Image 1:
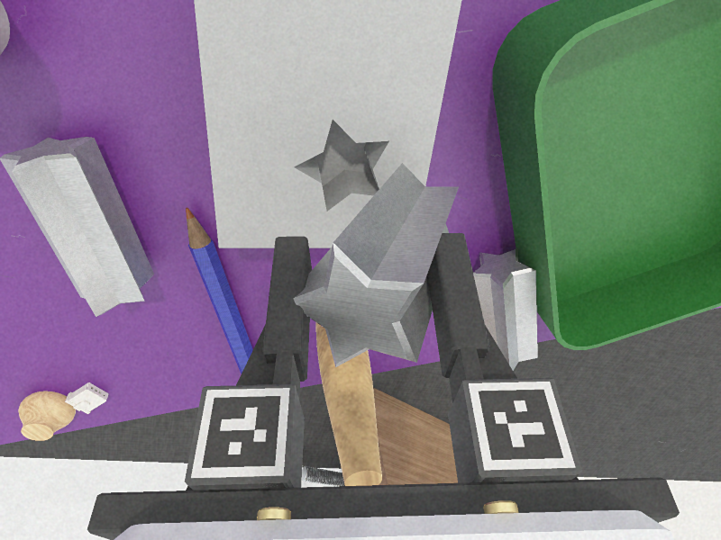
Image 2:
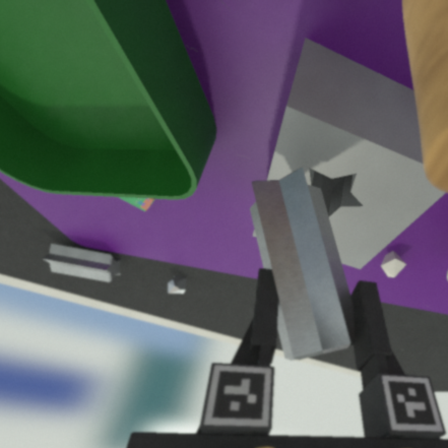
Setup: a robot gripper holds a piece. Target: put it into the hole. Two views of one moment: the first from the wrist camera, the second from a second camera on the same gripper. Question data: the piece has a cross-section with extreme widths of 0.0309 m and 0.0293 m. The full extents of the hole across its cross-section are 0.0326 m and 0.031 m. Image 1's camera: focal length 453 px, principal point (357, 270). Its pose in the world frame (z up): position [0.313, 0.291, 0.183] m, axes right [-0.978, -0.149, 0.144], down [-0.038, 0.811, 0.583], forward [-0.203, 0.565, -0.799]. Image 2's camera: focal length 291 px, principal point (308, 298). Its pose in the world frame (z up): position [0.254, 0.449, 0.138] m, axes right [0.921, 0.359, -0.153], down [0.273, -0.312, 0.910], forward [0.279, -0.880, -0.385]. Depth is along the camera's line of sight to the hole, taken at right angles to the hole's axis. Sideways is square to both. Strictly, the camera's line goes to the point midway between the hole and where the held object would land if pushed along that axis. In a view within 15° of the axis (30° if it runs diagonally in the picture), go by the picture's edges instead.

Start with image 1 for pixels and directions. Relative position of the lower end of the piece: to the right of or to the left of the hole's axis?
right

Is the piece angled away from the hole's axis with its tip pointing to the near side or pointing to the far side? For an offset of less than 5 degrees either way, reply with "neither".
far side

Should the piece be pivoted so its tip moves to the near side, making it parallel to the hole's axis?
yes

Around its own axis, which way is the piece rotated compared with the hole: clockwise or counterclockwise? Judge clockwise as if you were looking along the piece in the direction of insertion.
counterclockwise

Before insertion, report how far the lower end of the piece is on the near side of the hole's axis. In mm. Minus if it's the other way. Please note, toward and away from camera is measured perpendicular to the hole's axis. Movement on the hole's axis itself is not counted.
-17.1
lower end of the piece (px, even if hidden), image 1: (415, 209)
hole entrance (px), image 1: (345, 168)
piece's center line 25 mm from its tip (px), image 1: (399, 239)
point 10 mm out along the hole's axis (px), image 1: (349, 181)
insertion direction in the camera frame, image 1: [-0.14, -0.58, 0.80]
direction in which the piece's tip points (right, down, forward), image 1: [0.29, -0.44, 0.85]
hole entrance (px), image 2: (330, 194)
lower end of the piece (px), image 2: (282, 190)
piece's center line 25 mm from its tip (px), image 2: (297, 247)
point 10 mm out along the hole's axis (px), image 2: (327, 211)
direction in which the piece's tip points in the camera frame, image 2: [-0.24, -0.96, 0.16]
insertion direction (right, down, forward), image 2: [0.15, -0.91, 0.39]
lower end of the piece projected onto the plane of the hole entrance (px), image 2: (288, 164)
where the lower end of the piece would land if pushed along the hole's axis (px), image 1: (405, 191)

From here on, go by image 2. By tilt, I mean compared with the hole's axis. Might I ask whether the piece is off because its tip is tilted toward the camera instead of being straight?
Yes

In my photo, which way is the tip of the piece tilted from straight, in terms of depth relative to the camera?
Toward the camera
